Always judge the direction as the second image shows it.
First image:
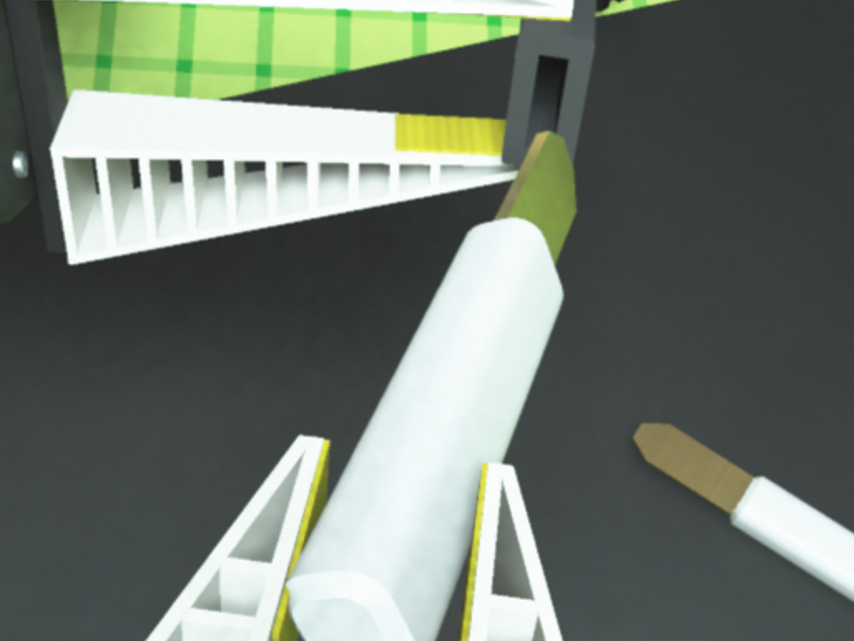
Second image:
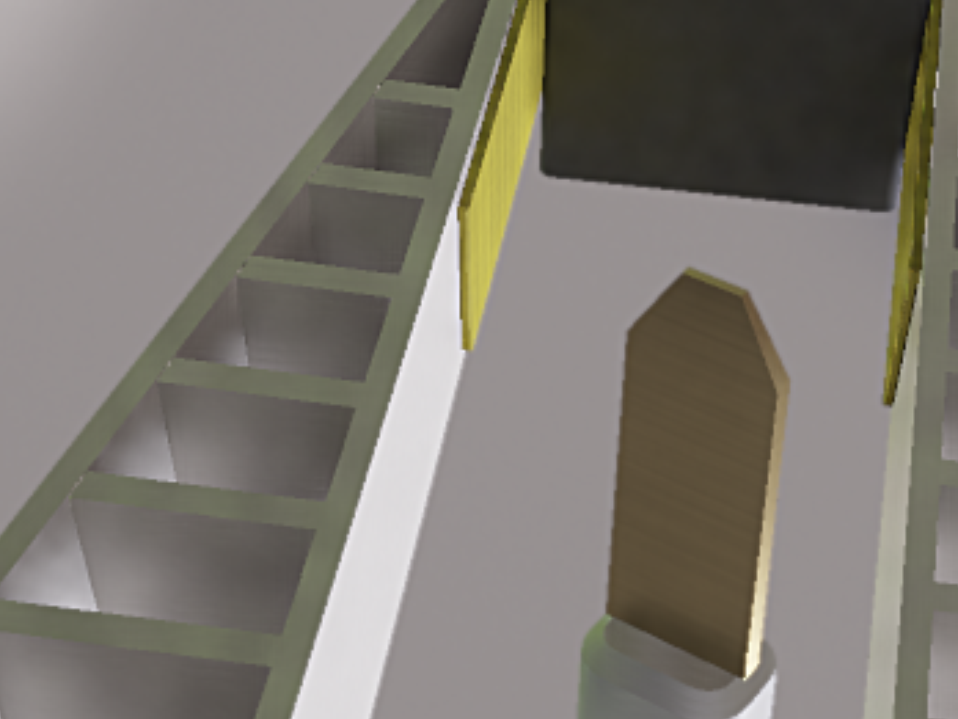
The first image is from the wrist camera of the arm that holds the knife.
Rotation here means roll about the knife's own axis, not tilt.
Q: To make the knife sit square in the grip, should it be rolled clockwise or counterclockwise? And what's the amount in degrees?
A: Counterclockwise, 27 degrees
